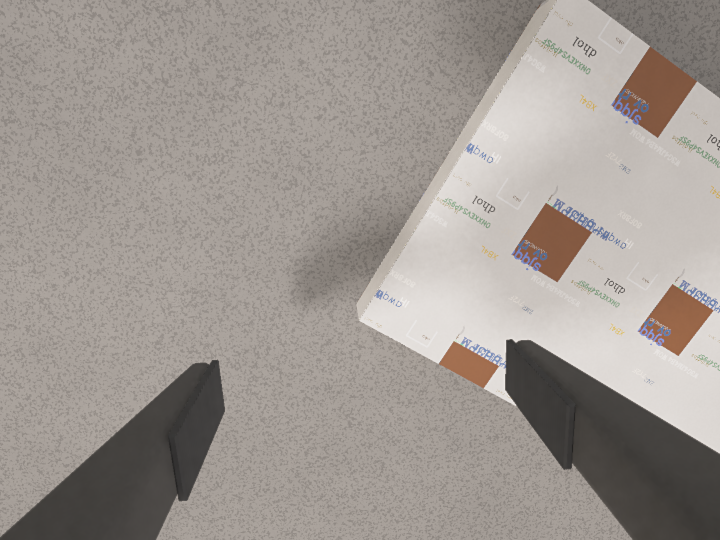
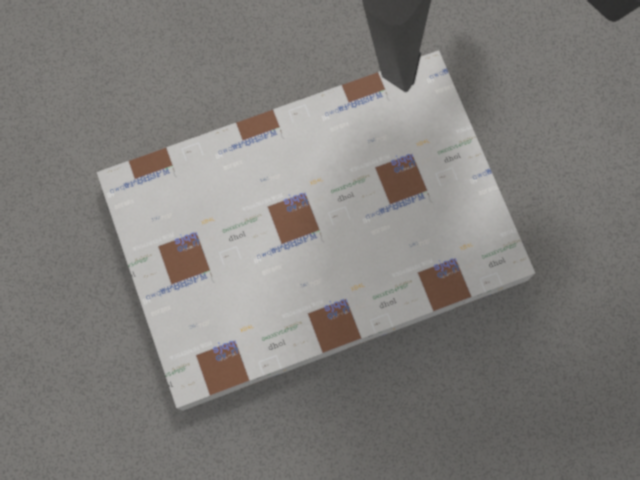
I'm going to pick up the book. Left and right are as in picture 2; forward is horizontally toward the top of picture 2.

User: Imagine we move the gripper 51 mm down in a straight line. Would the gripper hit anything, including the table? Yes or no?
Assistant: Yes
